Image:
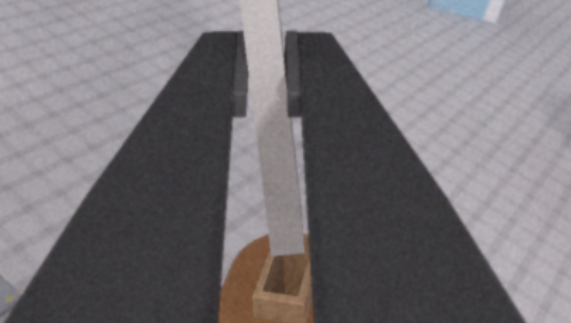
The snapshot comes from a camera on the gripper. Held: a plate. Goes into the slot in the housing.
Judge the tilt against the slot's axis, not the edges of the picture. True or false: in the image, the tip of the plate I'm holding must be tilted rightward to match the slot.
False

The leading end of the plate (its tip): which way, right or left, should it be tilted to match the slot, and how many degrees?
Left, 4°

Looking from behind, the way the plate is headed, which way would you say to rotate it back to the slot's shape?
Clockwise.

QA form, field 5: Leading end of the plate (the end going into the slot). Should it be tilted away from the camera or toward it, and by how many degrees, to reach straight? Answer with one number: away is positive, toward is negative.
7°

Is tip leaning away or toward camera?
toward

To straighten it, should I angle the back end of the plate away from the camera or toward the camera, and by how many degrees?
Toward the camera, 7 degrees
